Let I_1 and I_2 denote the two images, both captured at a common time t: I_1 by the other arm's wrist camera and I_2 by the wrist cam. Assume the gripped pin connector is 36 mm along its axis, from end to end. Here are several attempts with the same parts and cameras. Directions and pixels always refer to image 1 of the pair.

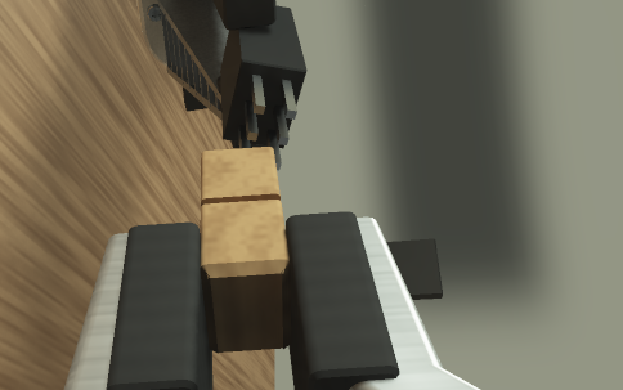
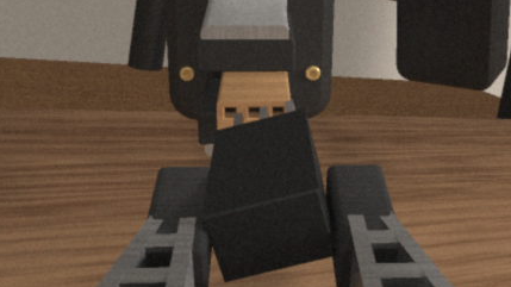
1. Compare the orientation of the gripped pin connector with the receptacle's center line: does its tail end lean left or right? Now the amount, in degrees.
0 degrees
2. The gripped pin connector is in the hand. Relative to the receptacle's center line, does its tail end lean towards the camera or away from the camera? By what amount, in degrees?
0 degrees
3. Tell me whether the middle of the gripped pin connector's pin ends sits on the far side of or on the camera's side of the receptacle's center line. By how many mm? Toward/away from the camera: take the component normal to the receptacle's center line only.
camera's side, 2.6 mm
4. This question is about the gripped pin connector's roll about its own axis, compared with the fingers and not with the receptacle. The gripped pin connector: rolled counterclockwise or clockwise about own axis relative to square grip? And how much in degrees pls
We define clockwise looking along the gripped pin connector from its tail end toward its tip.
counterclockwise, 15 degrees
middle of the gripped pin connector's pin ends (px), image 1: (268, 138)
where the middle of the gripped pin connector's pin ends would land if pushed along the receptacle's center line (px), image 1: (272, 174)

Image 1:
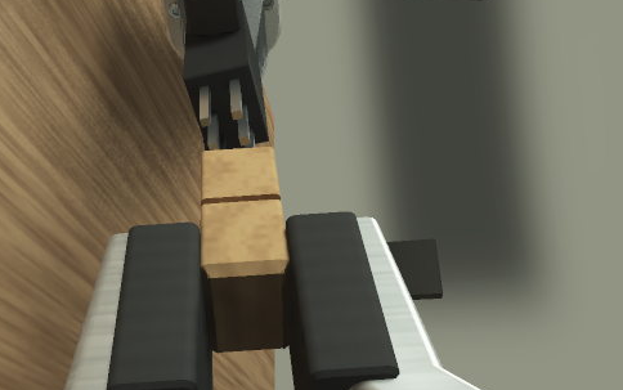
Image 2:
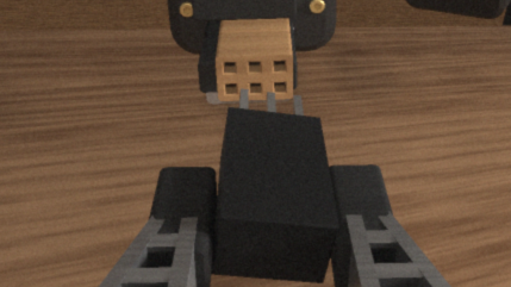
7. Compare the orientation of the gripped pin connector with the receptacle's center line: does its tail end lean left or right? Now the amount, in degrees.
0 degrees
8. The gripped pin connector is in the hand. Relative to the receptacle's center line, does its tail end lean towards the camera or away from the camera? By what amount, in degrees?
towards, 1 degree
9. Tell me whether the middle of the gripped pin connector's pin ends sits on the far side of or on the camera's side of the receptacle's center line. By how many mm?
camera's side, 2.6 mm
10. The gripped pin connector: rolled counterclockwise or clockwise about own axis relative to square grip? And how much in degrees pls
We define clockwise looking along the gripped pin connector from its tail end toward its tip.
clockwise, 9 degrees
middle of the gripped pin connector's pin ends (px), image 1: (229, 144)
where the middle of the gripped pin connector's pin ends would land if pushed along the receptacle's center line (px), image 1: (230, 177)

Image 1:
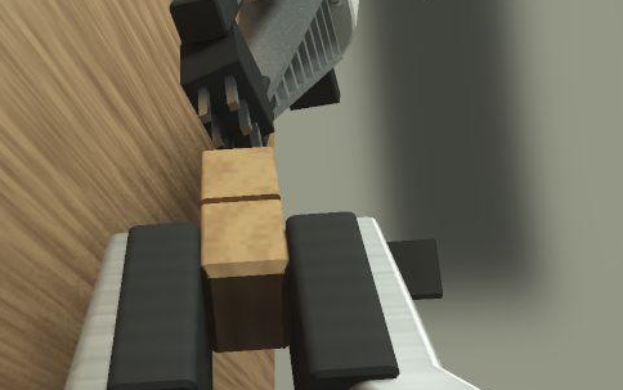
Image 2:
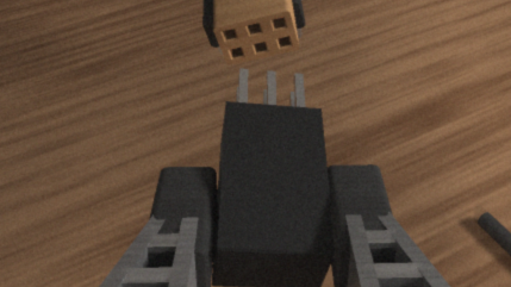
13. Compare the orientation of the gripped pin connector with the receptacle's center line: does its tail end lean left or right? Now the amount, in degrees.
left, 2 degrees
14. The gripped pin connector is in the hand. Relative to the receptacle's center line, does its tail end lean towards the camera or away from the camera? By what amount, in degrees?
away, 4 degrees
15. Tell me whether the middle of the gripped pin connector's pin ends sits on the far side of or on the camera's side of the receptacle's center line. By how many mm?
camera's side, 1.4 mm
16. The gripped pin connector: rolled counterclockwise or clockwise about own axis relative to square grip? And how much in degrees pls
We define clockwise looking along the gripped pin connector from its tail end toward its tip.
clockwise, 7 degrees
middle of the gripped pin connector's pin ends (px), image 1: (232, 136)
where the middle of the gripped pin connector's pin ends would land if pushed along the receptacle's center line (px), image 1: (235, 183)

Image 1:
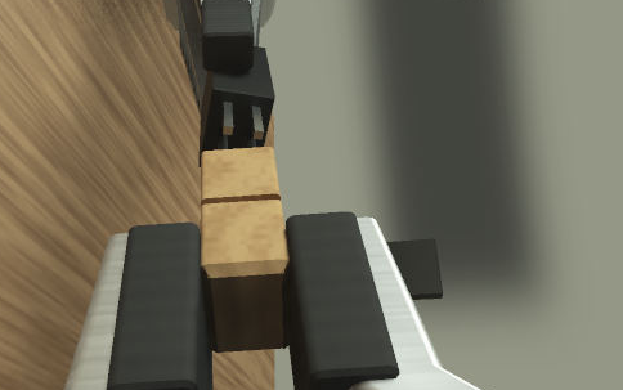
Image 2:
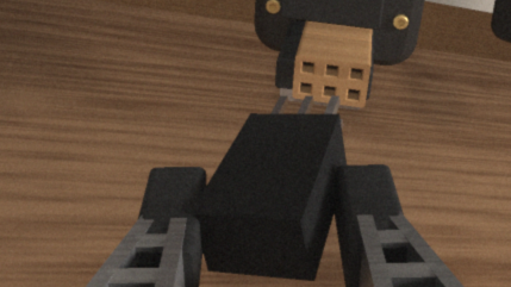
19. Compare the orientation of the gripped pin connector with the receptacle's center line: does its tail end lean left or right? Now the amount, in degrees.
0 degrees
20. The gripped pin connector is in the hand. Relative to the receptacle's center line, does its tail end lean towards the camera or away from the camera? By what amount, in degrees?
away, 7 degrees
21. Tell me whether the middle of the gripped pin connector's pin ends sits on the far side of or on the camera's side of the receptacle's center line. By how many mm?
far side, 2.7 mm
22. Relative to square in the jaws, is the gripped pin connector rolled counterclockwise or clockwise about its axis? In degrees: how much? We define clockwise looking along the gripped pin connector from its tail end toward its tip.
counterclockwise, 11 degrees
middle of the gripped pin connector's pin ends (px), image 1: (237, 159)
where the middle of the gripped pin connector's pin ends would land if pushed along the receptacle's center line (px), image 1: (240, 204)
